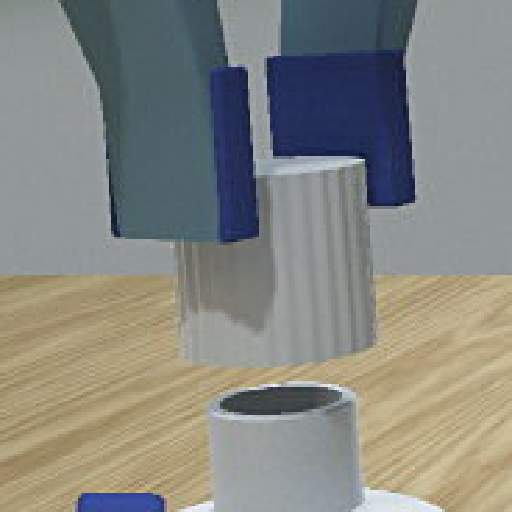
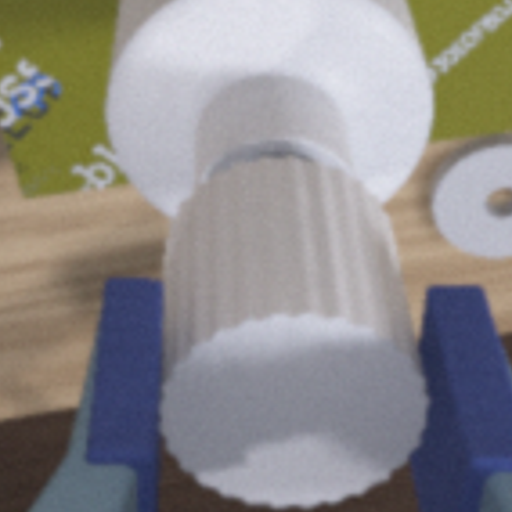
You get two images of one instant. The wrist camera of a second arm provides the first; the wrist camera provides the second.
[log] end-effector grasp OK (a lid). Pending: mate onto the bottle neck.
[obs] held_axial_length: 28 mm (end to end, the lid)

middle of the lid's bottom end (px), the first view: (279, 346)
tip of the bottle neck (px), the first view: (280, 399)
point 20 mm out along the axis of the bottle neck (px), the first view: (270, 269)
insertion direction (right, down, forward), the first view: [0.08, 1.00, 0.00]
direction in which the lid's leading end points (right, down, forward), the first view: [0.08, 1.00, -0.01]
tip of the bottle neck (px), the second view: (276, 205)
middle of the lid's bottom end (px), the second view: (279, 248)
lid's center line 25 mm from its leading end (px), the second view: (291, 396)
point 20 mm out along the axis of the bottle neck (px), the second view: (284, 309)
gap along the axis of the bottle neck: 8.2 mm
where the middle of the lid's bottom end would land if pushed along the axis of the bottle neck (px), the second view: (276, 208)
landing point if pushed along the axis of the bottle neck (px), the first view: (283, 399)
